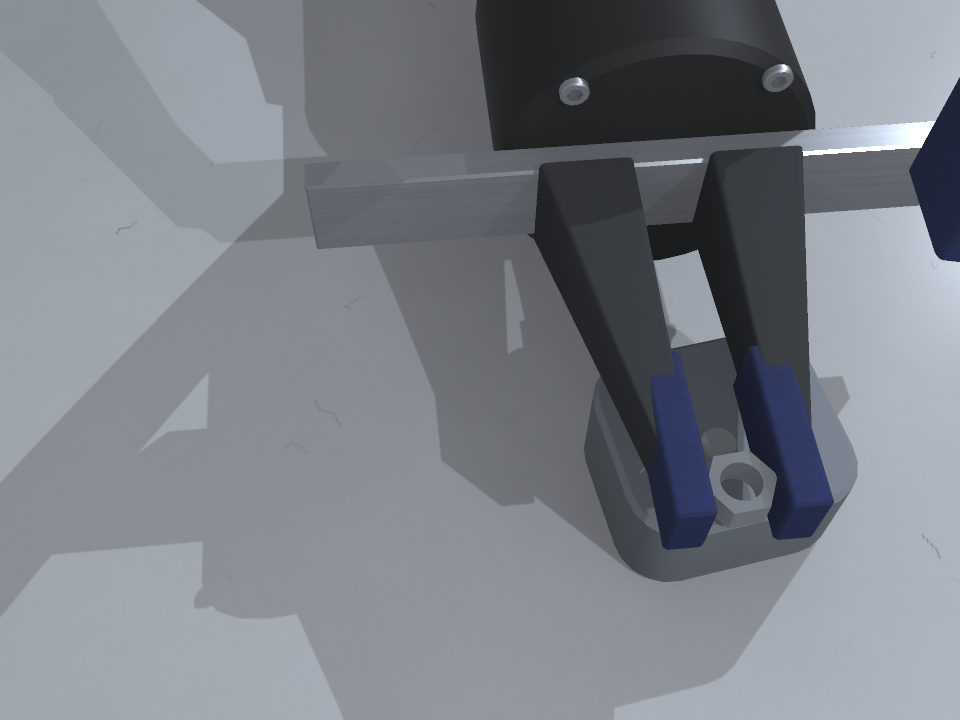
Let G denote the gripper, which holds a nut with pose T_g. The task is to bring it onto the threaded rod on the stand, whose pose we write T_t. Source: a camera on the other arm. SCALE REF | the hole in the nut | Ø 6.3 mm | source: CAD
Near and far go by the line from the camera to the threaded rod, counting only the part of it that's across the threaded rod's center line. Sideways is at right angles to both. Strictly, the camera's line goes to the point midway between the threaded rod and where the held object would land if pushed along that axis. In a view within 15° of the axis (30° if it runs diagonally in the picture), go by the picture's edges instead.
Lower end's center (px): (734, 497)
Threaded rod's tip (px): (719, 442)
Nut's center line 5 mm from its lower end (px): (741, 481)
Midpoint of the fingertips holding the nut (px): (746, 527)
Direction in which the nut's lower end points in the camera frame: [0.00, 0.57, 0.82]
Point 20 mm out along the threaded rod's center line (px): (746, 374)
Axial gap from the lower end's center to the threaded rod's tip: 1 mm
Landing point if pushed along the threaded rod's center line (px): (733, 501)
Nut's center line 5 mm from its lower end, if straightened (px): (741, 482)
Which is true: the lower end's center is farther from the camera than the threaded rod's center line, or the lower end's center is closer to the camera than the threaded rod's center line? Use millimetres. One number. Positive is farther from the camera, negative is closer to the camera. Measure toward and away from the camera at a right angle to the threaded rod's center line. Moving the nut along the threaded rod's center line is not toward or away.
-9
